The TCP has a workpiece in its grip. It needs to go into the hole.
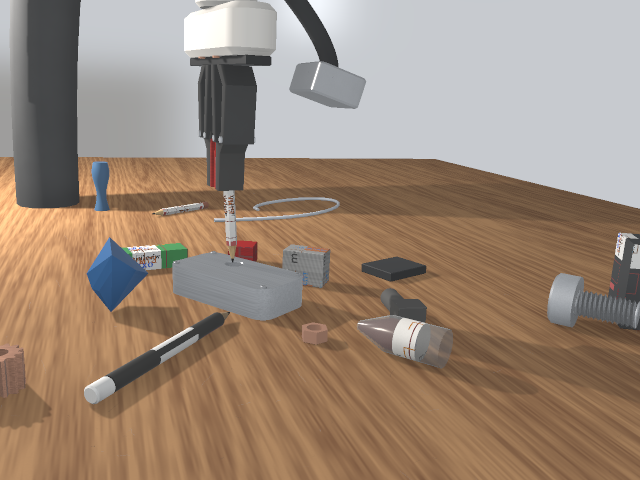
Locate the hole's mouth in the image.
(234, 263)
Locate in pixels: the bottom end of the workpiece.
(232, 262)
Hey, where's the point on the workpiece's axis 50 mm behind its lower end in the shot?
(229, 201)
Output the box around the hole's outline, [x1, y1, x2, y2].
[225, 261, 243, 266]
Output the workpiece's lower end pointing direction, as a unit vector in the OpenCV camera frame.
[0.01, 0.96, 0.27]
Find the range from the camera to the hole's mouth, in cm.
50.4 cm
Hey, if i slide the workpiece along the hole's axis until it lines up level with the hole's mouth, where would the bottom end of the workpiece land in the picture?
(232, 262)
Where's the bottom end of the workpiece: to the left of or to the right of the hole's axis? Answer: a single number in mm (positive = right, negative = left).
-1
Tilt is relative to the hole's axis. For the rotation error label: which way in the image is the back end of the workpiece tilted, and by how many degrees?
Left, 3.5°
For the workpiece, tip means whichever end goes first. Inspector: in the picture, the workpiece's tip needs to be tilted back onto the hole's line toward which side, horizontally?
Left
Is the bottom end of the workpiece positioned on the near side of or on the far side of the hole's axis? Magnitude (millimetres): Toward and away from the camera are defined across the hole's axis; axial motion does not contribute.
Can't tell exactly from this view: somewhere between 5 mm to the near side and 8 mm to the far side. I'd look again from closer, or from another side.
